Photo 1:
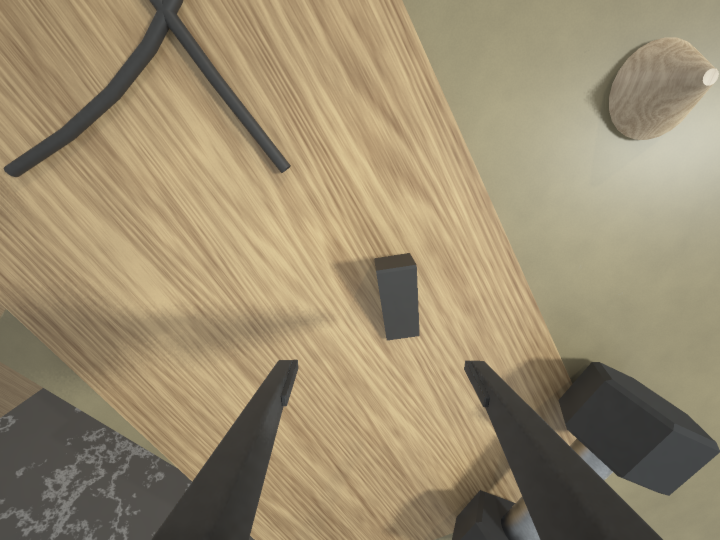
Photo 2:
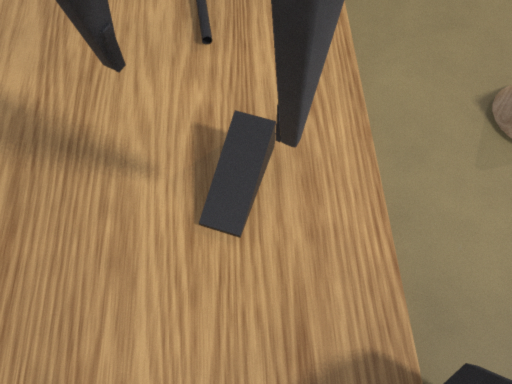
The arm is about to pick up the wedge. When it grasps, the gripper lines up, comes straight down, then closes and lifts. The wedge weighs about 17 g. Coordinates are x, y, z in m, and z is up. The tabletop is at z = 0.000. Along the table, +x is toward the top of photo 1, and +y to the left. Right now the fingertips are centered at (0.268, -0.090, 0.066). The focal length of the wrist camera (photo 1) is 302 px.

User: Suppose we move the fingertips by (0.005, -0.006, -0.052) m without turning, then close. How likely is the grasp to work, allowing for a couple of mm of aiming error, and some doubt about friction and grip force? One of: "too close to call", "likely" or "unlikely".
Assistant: too close to call

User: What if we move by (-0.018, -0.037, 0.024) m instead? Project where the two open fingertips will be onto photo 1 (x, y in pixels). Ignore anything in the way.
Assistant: (380, 437) and (569, 438)

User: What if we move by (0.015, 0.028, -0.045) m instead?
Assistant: (262, 294) and (393, 295)

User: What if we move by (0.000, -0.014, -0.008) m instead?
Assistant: (330, 352) and (487, 353)

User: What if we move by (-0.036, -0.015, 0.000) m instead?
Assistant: (332, 424) and (485, 425)

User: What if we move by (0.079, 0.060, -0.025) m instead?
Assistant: (163, 180) and (332, 181)

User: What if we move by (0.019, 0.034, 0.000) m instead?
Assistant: (217, 326) and (390, 327)

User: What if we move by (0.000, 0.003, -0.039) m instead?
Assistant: (307, 321) and (437, 322)

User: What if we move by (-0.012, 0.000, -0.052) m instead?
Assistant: (315, 329) and (435, 330)
